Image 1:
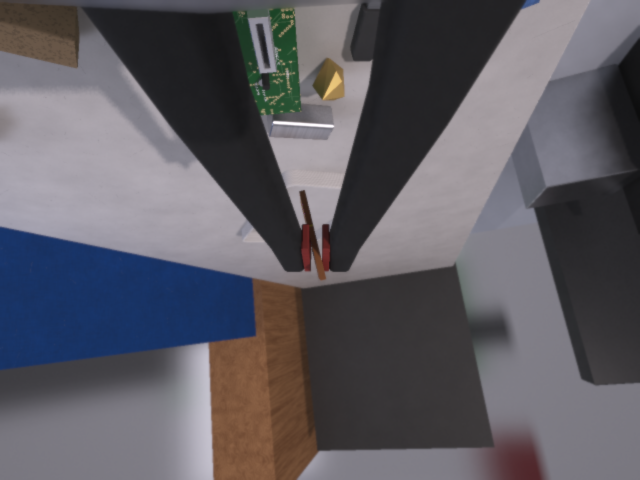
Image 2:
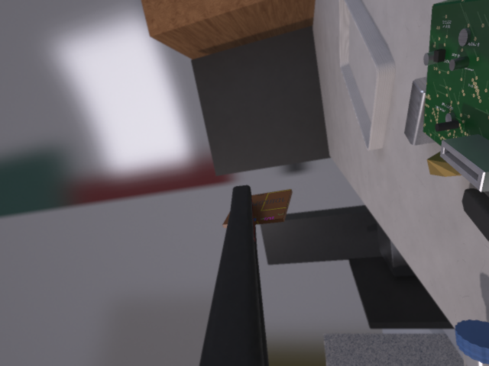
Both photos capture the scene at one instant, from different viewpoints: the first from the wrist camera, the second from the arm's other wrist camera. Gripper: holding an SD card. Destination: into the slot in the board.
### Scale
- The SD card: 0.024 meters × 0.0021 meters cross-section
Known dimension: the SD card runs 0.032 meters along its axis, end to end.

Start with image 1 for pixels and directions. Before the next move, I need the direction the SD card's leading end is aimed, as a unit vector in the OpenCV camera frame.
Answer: [-0.23, -0.97, 0.07]
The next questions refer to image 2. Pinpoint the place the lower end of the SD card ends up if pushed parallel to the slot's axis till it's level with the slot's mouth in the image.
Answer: (455, 183)
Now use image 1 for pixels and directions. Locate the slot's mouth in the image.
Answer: (263, 48)
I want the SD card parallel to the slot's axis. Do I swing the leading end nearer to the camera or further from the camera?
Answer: Further
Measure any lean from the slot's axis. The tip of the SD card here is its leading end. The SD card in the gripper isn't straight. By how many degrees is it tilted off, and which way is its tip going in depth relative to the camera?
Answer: 9°, tip toward the camera
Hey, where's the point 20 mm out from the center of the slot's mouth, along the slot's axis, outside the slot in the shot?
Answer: (267, 88)
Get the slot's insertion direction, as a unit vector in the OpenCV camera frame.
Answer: [-0.11, -0.96, 0.24]
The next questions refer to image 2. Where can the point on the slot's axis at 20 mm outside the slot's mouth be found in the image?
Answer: (403, 171)
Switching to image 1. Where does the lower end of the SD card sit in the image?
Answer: (302, 197)
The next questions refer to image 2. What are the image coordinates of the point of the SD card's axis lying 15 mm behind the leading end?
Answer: (259, 207)
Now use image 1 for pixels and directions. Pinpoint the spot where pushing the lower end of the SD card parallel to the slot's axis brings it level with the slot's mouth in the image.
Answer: (286, 46)
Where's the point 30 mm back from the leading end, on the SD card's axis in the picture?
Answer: (320, 273)
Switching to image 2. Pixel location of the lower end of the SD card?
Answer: (288, 204)
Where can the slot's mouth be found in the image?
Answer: (458, 163)
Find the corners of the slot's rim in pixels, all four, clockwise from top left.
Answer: (443, 148), (477, 175), (476, 181), (443, 153)
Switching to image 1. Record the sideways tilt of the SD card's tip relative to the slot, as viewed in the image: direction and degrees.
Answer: Left, 8°
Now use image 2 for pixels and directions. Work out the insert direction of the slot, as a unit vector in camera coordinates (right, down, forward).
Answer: [0.96, -0.14, -0.25]
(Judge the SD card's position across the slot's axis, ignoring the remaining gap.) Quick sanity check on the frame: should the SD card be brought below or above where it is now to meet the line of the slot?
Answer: Above
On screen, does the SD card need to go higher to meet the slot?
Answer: Yes
